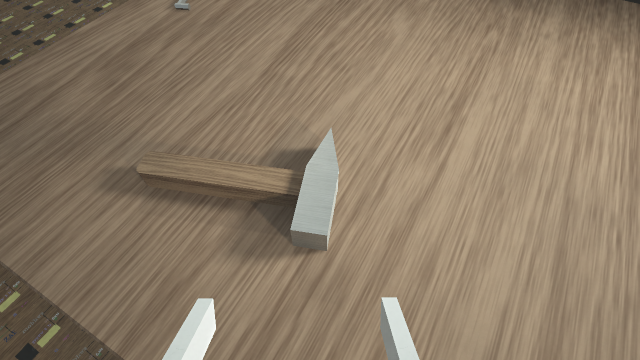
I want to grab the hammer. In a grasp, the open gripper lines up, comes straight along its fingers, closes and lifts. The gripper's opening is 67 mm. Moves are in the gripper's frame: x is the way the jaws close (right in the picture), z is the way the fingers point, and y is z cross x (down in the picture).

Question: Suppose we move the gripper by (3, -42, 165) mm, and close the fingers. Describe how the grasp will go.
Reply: The fingers miss it, and close on air.

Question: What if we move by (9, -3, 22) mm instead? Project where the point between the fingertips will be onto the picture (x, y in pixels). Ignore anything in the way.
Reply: (320, 275)

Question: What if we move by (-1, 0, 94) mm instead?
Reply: (305, 223)

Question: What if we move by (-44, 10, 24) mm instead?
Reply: (210, 298)

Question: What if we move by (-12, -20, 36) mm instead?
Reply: (276, 230)
